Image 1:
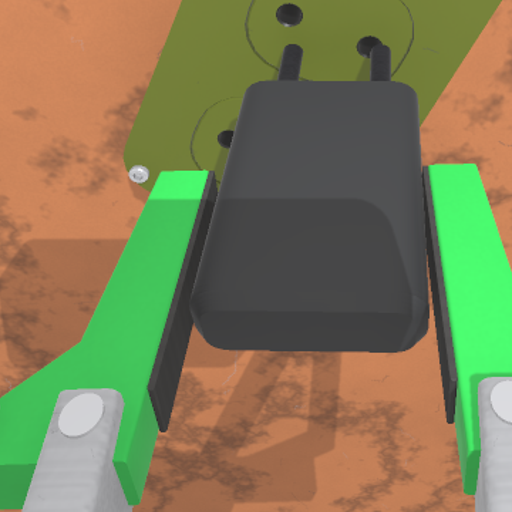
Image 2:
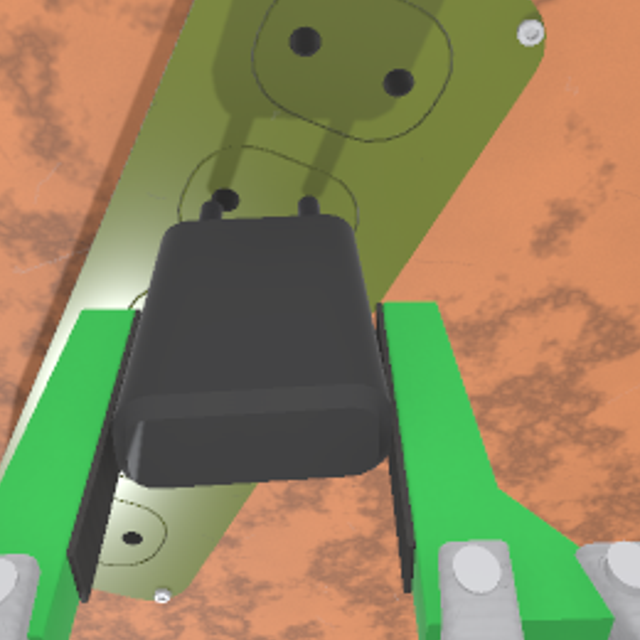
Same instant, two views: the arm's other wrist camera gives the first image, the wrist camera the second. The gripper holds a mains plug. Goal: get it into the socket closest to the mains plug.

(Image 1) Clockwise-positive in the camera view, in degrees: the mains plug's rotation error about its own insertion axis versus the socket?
-26°
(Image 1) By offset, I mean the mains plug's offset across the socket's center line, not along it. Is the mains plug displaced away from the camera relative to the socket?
Yes
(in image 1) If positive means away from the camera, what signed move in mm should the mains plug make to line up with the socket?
-3.6 mm
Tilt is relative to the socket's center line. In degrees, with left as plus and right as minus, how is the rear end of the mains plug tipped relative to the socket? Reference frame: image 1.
+2°
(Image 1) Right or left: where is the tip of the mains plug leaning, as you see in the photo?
right
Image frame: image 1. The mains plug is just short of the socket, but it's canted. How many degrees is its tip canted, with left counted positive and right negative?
-2°
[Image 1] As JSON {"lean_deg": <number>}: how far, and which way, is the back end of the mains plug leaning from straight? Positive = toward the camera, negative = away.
{"lean_deg": -7}
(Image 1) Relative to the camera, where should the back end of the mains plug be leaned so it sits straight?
Toward the camera
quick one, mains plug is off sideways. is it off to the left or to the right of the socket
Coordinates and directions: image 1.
to the right
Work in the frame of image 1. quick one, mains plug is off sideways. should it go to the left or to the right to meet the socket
to the left
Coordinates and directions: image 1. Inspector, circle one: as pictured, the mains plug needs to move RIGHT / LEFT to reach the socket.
Left
